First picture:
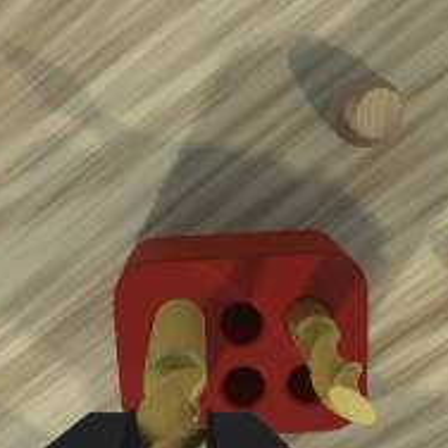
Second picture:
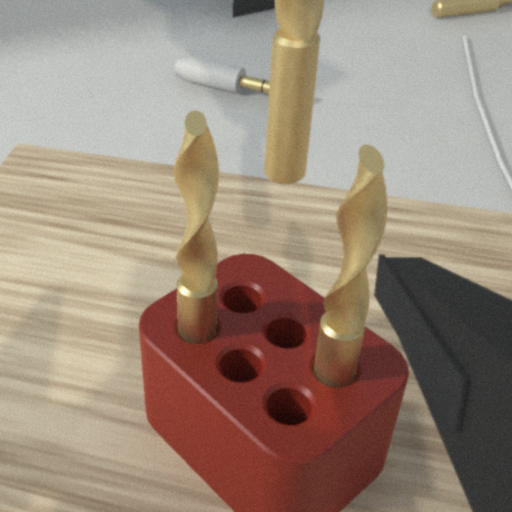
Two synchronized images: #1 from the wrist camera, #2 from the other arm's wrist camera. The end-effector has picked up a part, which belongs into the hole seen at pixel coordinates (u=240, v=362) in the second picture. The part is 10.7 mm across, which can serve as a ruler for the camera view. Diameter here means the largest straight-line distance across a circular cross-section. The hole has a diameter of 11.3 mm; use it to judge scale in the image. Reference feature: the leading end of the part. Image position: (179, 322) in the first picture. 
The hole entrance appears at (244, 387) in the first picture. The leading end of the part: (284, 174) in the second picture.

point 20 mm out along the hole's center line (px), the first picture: (248, 413)
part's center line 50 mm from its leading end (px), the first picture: (173, 398)
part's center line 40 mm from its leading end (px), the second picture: (296, 30)
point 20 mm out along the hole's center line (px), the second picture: (243, 310)
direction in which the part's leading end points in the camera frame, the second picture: [0.03, 0.77, 0.64]
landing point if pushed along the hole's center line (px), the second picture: (275, 283)
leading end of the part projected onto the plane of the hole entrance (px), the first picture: (182, 285)

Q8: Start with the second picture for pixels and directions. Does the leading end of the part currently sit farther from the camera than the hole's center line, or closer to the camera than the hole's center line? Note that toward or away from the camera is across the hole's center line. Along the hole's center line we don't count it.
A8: farther

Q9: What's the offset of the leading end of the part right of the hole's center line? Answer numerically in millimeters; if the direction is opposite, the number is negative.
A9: 8.0

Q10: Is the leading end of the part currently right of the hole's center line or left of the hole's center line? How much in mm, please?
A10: right, 8.0 mm
